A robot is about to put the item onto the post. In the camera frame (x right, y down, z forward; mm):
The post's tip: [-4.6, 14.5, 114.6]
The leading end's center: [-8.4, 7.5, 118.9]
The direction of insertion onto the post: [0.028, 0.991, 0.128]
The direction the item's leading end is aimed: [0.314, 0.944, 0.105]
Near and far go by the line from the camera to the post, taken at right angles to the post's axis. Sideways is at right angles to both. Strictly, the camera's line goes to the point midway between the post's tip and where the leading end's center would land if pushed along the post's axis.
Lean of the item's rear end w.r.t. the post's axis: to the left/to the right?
Left
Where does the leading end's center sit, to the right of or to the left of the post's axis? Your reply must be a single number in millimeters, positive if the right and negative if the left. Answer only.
-3
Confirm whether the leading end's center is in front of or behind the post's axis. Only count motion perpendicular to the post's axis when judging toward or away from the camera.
Behind
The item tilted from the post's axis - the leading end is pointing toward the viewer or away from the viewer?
Toward
